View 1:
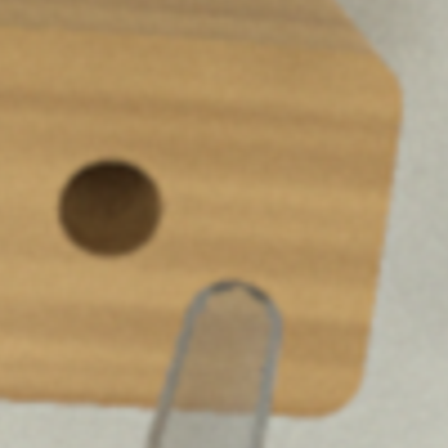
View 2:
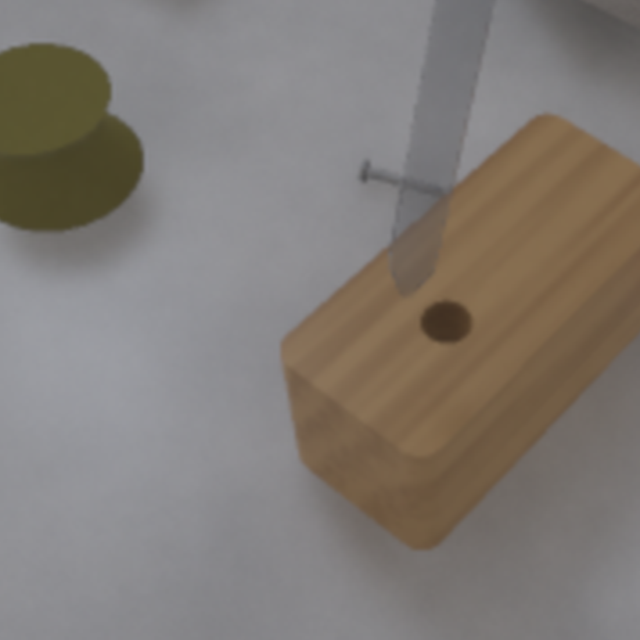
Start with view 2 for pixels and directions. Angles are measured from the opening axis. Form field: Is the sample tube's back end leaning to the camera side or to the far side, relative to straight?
The back end leans 7° to the far side.
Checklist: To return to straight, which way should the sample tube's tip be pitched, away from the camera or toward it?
The tip should be pitched 7° away from the camera.
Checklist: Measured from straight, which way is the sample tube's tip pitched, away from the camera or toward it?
The tip is pitched 7° toward the camera.
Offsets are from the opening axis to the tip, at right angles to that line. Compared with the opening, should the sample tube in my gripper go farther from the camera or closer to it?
It should go farther from the camera.
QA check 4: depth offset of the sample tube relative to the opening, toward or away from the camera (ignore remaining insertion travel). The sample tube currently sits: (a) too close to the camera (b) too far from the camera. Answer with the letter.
a
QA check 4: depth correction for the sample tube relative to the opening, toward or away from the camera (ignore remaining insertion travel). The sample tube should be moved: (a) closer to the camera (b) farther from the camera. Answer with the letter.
b
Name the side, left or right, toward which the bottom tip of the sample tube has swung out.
left
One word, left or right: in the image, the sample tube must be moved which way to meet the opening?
right
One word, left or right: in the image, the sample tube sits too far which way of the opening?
left
